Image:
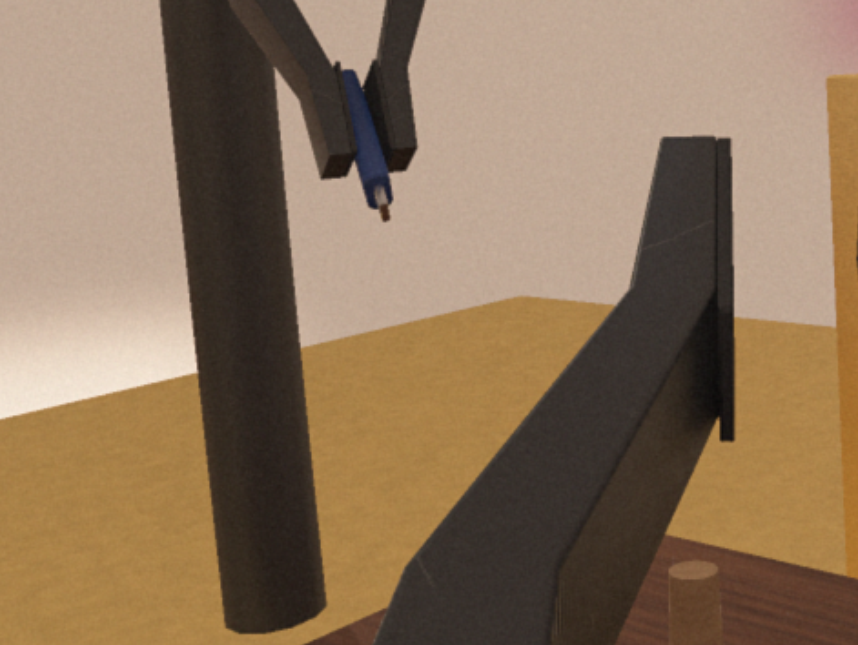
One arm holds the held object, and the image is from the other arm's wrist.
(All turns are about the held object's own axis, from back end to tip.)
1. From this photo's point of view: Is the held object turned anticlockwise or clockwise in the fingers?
anticlockwise

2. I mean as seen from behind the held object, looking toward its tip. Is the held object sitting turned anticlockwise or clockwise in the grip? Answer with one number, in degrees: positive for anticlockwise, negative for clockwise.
-13

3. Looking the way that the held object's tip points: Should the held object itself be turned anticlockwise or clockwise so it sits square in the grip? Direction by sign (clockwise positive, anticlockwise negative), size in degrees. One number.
-13
